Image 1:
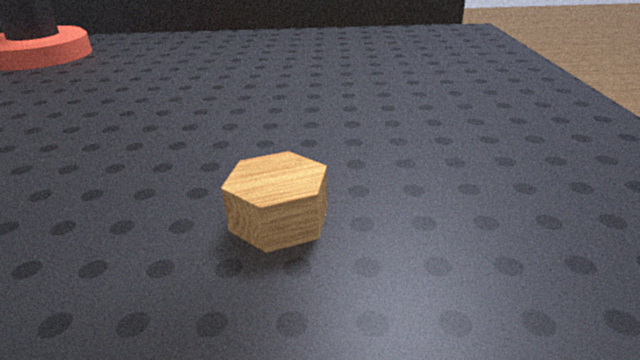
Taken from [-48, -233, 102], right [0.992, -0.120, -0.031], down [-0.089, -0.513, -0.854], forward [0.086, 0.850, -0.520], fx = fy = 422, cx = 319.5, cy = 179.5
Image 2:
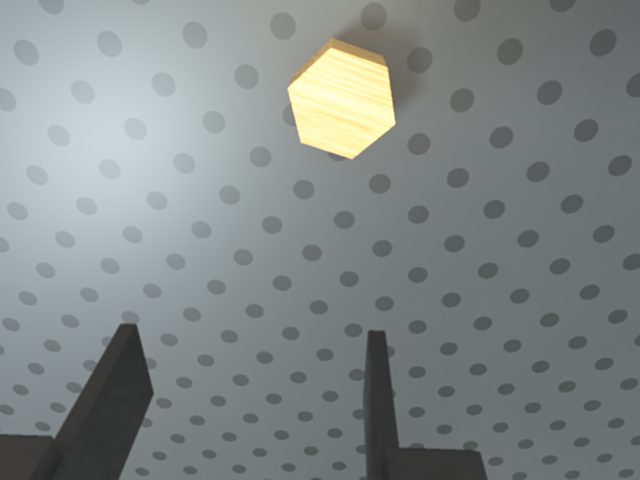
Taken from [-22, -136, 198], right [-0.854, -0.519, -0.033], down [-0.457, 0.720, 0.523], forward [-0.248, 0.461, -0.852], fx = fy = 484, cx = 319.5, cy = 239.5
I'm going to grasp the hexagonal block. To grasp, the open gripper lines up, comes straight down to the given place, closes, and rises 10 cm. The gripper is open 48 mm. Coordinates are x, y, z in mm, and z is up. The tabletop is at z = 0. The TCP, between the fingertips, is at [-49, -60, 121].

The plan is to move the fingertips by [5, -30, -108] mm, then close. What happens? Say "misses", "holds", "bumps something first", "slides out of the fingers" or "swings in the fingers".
bumps something first

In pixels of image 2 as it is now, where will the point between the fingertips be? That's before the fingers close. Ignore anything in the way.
[321, 99]

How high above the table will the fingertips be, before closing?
13 mm

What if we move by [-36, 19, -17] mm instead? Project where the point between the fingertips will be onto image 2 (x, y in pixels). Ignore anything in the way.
[344, 406]

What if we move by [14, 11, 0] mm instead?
[176, 365]

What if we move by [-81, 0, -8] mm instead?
[519, 456]

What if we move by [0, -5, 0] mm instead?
[265, 348]
